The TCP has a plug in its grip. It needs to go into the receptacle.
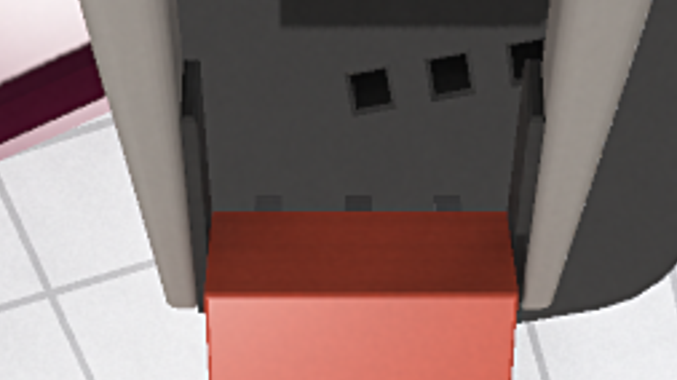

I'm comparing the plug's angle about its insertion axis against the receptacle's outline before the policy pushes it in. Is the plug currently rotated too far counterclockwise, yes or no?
No.

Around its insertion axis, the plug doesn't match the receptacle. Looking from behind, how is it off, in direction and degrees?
Clockwise by 11°

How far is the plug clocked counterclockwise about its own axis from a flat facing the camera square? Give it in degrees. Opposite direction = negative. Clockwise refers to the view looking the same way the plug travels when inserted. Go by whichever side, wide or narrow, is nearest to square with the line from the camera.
-2

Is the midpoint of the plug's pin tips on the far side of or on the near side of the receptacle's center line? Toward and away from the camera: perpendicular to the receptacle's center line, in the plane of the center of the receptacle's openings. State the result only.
far side

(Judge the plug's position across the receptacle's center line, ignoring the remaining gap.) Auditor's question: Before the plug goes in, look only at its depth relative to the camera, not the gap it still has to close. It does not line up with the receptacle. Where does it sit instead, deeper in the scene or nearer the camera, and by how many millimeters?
Deeper in the scene, 1 mm

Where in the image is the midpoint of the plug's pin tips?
(357, 208)

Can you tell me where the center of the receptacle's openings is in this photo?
(450, 76)

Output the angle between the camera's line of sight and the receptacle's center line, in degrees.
24 degrees

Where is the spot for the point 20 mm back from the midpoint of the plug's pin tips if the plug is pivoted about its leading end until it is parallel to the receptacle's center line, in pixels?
(361, 321)

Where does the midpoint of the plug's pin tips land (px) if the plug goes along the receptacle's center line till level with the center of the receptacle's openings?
(354, 96)

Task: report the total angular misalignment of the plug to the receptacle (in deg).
0 degrees
